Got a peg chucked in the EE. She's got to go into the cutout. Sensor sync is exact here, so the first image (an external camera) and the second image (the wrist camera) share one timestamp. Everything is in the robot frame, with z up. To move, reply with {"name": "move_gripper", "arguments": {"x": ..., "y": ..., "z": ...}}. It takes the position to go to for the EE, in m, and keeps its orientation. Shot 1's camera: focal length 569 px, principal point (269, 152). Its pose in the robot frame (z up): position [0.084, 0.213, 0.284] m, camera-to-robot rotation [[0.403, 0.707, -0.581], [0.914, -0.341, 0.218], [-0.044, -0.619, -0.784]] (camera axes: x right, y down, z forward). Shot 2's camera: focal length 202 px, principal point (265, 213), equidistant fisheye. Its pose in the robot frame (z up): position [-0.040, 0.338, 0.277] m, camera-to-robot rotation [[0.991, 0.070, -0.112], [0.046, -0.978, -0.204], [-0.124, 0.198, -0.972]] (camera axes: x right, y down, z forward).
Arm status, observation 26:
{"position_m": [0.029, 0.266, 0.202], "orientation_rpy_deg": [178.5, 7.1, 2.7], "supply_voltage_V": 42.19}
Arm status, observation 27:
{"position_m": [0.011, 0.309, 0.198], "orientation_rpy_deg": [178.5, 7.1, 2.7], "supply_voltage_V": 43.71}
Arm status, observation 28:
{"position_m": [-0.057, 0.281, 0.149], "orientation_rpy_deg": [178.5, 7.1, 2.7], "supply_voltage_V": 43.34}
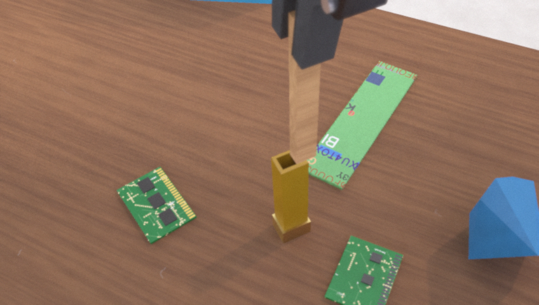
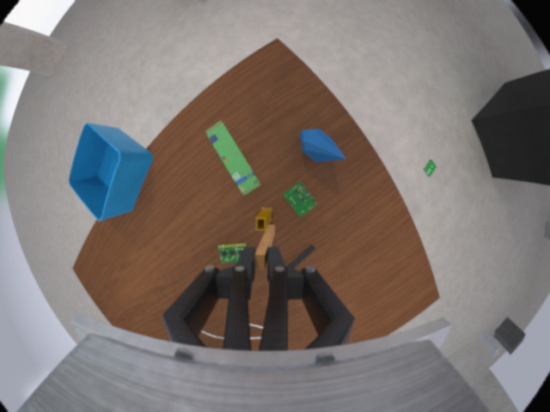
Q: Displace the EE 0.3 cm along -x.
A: {"name": "move_gripper", "arguments": {"x": -0.060, "y": 0.281, "z": 0.149}}
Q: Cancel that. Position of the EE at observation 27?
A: [0.011, 0.309, 0.198]
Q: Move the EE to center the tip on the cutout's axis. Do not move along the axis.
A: {"name": "move_gripper", "arguments": {"x": -0.071, "y": 0.280, "z": 0.149}}
